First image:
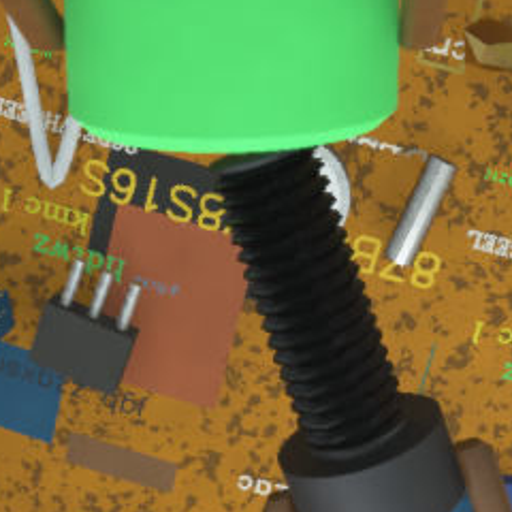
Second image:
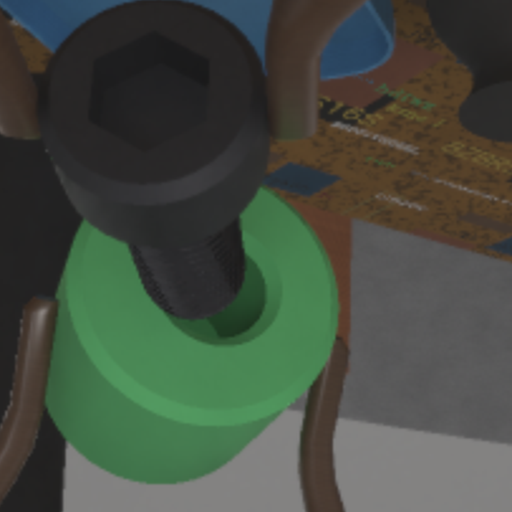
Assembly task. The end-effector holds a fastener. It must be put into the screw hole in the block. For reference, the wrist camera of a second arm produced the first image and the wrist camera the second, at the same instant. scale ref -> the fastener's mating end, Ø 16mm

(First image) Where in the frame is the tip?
(259, 148)

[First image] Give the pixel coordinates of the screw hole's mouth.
(222, 116)

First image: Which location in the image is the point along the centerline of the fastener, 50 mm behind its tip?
(371, 469)

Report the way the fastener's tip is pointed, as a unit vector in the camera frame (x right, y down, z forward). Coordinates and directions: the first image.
[-0.31, -0.95, -0.08]

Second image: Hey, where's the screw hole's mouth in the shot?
(218, 283)

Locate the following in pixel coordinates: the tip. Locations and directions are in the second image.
(194, 272)

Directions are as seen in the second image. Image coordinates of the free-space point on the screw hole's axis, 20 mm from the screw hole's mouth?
(254, 228)

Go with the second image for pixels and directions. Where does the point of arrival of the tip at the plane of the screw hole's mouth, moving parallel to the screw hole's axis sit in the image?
(187, 282)

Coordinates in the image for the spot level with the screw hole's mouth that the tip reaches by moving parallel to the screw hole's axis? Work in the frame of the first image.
(258, 117)

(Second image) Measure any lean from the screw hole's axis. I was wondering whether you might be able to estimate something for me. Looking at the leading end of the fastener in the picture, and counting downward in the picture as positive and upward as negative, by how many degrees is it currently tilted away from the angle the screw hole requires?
-5°

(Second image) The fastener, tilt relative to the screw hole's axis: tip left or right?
Right

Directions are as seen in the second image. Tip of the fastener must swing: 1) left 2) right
1

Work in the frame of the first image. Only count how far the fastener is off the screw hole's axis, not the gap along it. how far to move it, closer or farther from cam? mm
farther, 1.3 mm
